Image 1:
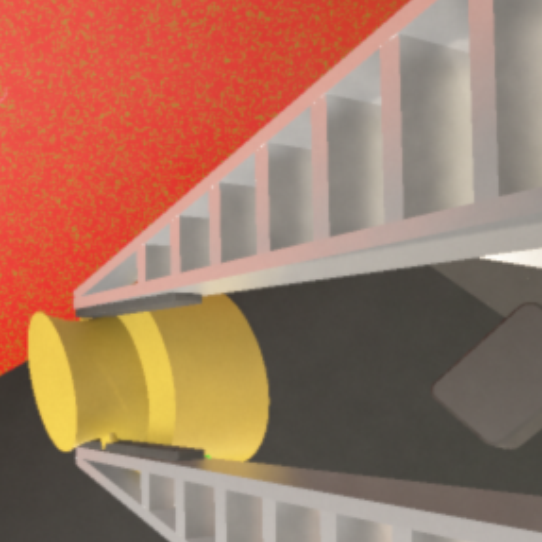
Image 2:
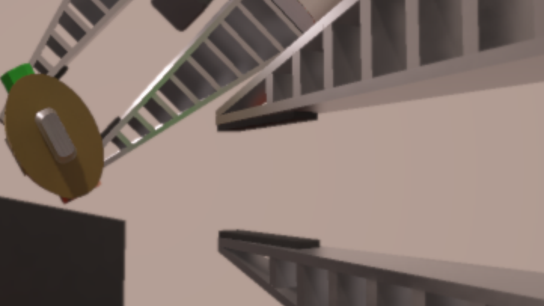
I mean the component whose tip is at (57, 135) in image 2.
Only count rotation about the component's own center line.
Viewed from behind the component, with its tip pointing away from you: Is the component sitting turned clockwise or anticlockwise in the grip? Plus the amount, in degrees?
Anticlockwise, 19°
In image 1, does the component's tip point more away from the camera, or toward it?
Away
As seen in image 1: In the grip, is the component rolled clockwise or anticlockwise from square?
Anticlockwise
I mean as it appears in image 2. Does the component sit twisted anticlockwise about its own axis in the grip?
No
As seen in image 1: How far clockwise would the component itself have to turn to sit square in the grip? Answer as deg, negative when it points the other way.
19
